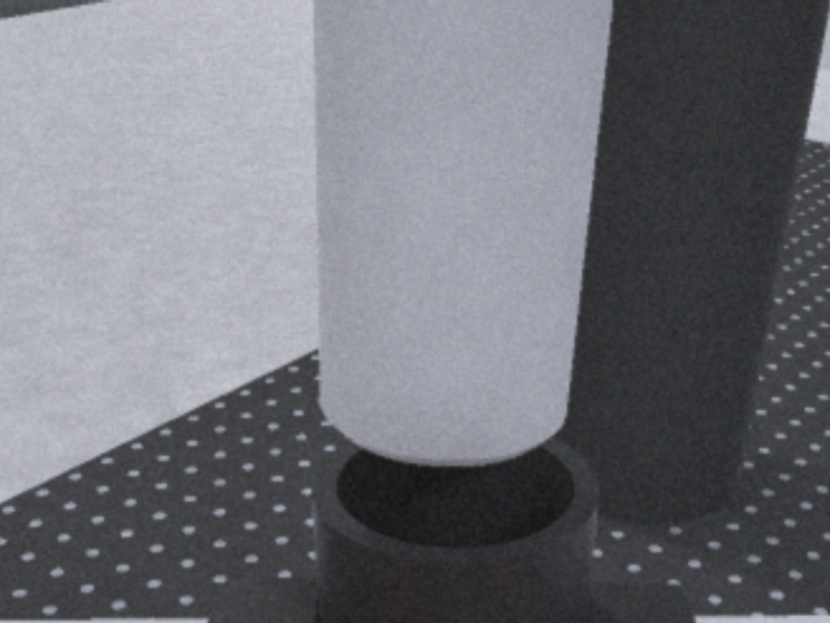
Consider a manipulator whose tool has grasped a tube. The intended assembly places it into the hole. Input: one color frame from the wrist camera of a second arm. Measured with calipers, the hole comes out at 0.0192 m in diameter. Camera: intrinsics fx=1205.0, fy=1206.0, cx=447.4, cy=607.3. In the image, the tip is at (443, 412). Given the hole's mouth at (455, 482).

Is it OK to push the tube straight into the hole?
Not yet. Tilt the tube's back end 2° left, pivoting on its tip. Shift the tube 1.0 mm right and 2.0 mm farther from the camera. Then guide it straight in.
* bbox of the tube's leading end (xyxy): [332, 366, 552, 466]
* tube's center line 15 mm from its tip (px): (452, 213)
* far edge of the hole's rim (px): (455, 427)
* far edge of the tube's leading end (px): (444, 366)
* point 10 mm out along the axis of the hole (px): (457, 367)
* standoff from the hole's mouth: 7.2 mm
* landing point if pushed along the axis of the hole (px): (442, 495)
